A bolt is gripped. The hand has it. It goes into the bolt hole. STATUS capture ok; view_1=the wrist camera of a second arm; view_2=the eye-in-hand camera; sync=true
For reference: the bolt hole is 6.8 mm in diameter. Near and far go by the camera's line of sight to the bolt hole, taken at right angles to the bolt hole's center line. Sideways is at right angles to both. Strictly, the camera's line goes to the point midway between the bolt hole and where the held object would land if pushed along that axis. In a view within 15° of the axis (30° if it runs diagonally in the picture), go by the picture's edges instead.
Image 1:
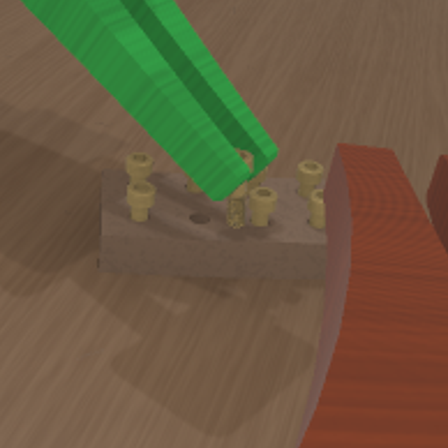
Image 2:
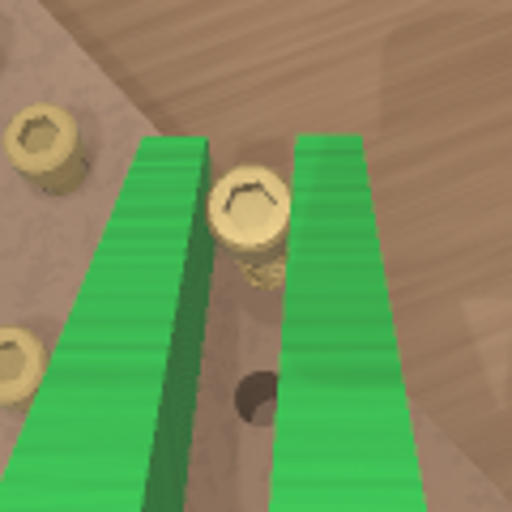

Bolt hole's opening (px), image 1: (199, 218)
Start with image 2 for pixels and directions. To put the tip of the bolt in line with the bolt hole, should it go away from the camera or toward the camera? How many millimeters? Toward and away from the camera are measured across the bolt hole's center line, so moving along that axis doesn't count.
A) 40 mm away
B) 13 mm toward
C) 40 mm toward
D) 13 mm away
B
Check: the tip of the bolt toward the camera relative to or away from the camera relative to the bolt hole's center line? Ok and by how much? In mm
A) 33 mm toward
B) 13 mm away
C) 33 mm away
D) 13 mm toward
B
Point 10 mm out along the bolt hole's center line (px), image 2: (250, 376)
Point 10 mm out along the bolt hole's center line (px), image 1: (203, 192)
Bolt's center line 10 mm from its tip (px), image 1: (237, 195)
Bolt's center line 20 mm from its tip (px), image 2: (253, 218)
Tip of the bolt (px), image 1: (236, 222)
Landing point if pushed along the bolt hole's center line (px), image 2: (272, 281)
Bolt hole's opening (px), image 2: (263, 398)
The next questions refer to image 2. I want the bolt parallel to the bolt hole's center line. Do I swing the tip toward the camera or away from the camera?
Toward
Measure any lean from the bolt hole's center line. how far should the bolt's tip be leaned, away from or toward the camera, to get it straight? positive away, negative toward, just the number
-6.0°
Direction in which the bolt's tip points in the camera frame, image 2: [0.01, 0.31, 0.95]
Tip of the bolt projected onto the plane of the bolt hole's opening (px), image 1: (234, 237)
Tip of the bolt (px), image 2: (266, 266)
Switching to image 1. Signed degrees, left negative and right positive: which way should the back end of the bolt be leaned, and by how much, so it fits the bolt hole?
+6.1°
